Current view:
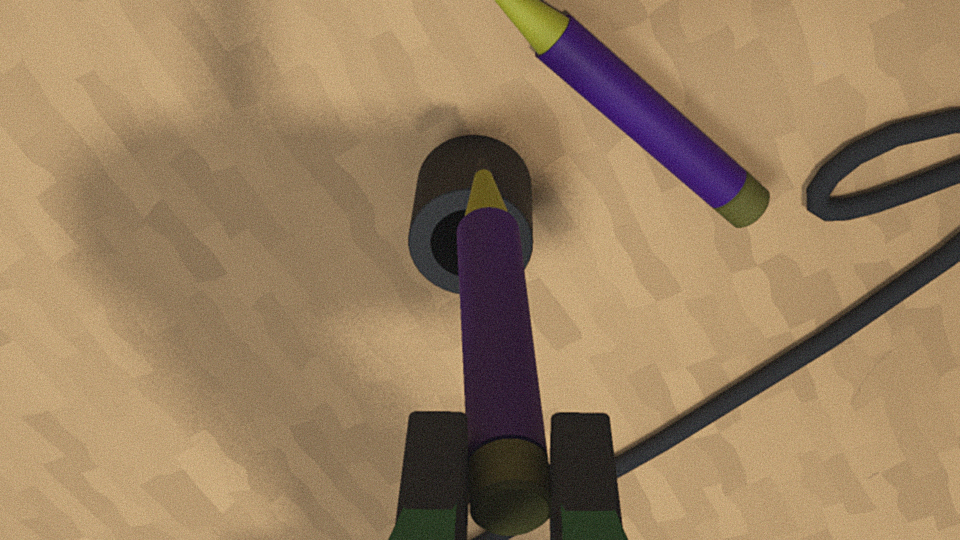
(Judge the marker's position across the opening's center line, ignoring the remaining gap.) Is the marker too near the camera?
Yes

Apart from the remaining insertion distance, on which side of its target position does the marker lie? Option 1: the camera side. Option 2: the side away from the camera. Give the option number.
1

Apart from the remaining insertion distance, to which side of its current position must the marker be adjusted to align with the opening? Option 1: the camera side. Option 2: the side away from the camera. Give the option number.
2

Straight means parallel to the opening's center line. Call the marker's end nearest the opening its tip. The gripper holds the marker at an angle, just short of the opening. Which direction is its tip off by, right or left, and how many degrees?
Left, 4 degrees

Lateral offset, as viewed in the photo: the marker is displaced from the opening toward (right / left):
Right

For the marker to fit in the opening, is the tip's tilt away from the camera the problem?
No

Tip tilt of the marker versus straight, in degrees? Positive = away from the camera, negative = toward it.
-5°
